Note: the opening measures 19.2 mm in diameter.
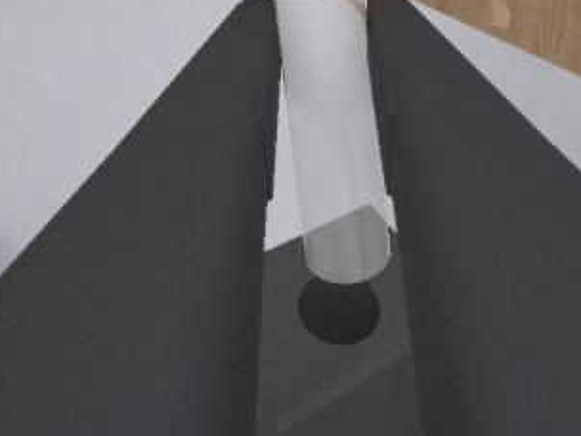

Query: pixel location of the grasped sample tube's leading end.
(348, 259)

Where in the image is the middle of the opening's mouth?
(338, 306)

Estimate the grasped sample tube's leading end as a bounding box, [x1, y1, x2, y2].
[311, 238, 386, 283]

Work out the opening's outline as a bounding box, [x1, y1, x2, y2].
[298, 271, 380, 345]

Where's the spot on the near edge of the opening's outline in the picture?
(334, 344)

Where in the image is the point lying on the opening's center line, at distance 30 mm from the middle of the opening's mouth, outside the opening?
(349, 209)

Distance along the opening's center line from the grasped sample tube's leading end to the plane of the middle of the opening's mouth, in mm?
21.9 mm

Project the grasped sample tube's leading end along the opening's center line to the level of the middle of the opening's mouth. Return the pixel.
(340, 329)

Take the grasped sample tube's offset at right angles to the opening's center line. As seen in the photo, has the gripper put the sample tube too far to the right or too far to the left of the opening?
It has put it too far to the right.

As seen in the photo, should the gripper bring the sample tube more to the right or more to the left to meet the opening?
It should bring it more to the left.

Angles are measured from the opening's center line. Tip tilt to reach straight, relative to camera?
15° away from the camera.

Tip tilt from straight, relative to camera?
15° toward the camera.

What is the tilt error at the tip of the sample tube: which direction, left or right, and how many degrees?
Right, 12°

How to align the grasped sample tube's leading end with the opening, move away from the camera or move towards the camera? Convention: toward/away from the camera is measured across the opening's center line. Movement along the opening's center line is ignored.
away

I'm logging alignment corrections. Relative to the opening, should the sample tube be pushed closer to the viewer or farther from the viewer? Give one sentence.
It should be pushed farther from the viewer.
